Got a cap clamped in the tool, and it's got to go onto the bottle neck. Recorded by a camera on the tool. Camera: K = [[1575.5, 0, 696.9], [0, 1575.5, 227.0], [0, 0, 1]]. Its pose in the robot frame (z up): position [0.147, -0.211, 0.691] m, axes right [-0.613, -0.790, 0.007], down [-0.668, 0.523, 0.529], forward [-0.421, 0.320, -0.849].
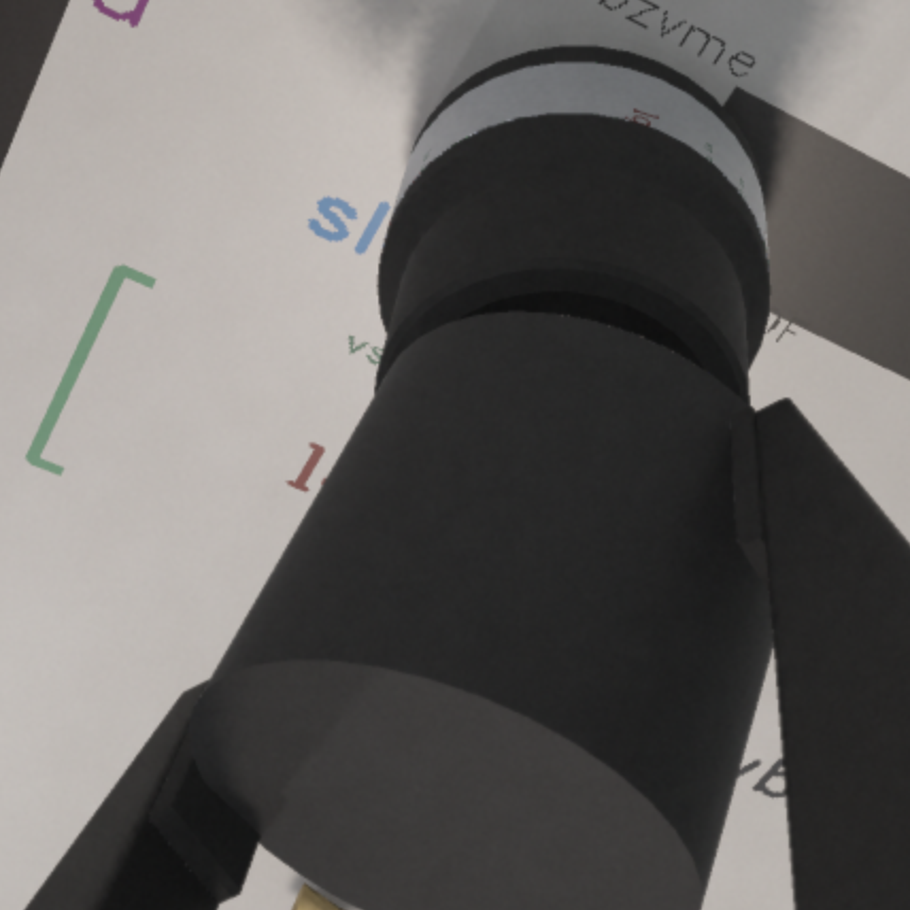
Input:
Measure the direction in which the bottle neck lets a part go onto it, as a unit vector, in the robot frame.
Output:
[0.00, 0.00, -1.00]
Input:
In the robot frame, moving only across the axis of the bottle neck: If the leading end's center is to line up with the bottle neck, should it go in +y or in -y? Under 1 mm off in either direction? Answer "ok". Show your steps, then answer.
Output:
Move right ≈ -2.6 mm, along [-0.70, -0.72, 0.00]
Move away from the camera ≈ 0.9 mm, along [-0.72, 0.70, 0.00]
y: -2.6 × -0.72 + 0.9 × 0.7 = 2.5 mm
Answer: +y
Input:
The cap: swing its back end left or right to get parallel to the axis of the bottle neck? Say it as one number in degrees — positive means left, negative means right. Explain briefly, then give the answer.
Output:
Leading end at (588, 474)
30 mm back along its center line: (450, 802)
If it were straight, that would be at (564, 775)
The difference has a component of 112.6 px left
At about 14.94 px/mm, that's 112.6 / 14.94 = 7.5 mm
Its back end leans asin(7.5 / 30) = 14° that way, so its leading end points right
Answer: -14
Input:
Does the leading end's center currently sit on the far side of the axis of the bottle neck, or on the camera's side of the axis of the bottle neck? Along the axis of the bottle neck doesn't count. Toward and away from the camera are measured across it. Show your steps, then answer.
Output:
Leading end at (588, 474), bottle neck at (562, 419)
Gap along the axis ≈ 8.0 mm
Pushed straight on, it lands at (592, 413)
Its miss has a component of 8.4 px towards the camera
Scale that way ≈ 9.05 px/mm
Offset = 8.4 / 9.05 = 0.9 mm
Answer: camera's side
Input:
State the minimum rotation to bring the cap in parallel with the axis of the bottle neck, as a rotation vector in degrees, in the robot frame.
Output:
[18, -3, 0]
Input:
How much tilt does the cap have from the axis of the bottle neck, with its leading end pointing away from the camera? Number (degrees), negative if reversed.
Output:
-11
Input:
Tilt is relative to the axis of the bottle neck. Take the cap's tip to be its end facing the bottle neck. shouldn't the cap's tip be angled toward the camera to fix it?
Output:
no
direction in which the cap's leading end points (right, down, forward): [0.26, -0.63, 0.73]
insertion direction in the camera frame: [-0.01, -0.53, 0.85]
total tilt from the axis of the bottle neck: 18°
